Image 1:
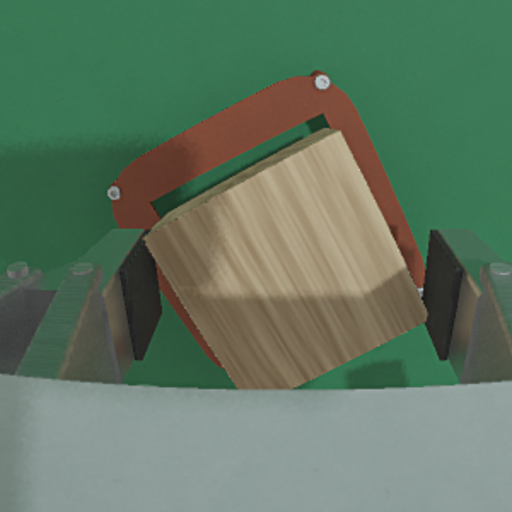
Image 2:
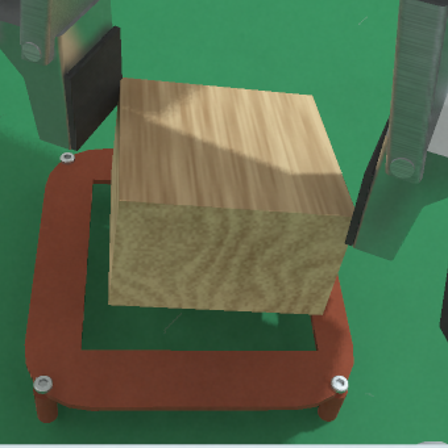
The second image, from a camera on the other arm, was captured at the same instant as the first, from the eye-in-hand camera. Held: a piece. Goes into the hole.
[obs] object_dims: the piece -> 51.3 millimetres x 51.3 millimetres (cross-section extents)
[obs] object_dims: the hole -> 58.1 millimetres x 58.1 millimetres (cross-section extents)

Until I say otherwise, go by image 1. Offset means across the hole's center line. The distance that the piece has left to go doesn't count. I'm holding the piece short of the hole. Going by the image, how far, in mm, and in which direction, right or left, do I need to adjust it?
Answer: 2.4 mm, left
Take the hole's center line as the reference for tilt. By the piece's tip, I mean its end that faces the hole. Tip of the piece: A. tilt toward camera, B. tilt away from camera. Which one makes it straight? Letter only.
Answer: A
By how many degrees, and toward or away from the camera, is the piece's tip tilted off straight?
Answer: 9 degrees, away from the camera.
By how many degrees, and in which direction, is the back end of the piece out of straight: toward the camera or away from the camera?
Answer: 9°, toward the camera
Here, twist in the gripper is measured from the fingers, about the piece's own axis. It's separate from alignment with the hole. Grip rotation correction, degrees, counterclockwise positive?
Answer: -28°
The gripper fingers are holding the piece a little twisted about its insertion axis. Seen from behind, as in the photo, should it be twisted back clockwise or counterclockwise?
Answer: Clockwise
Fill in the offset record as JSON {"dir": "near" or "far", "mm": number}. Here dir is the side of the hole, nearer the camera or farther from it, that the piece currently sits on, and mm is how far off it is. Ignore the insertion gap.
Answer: {"dir": "near", "mm": 0.9}
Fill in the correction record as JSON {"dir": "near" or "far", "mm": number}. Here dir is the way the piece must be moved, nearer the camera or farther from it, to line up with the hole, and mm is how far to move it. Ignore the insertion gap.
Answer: {"dir": "far", "mm": 0.9}
